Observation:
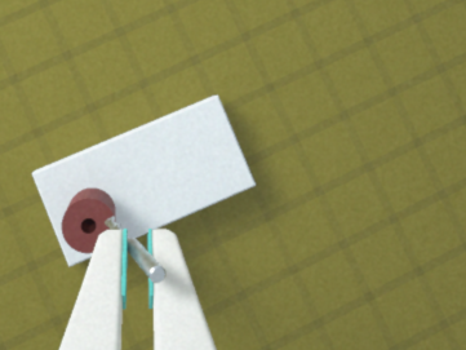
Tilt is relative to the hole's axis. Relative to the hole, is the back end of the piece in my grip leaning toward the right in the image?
Yes

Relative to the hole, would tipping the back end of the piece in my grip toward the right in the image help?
No

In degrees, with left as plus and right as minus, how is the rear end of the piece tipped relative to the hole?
-11°

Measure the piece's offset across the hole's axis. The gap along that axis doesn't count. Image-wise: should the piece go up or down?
Down

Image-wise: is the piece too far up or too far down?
Too far up

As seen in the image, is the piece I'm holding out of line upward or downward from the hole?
upward

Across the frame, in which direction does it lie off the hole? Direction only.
right

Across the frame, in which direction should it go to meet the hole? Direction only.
left
